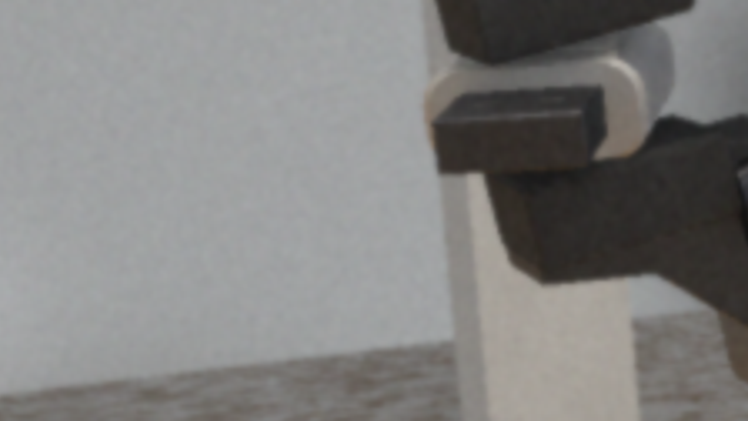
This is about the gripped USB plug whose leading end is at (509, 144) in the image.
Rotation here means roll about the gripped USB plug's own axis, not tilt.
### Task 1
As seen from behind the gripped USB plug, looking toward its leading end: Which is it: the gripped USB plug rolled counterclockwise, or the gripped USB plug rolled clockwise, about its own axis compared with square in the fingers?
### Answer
Counterclockwise

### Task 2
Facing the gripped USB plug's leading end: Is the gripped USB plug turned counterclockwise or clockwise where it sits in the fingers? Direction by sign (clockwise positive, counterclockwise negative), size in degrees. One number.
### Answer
9

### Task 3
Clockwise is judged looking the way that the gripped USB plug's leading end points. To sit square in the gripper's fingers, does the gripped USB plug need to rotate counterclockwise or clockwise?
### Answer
Clockwise

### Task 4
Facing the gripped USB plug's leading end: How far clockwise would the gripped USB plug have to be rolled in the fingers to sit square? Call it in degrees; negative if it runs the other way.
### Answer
-9
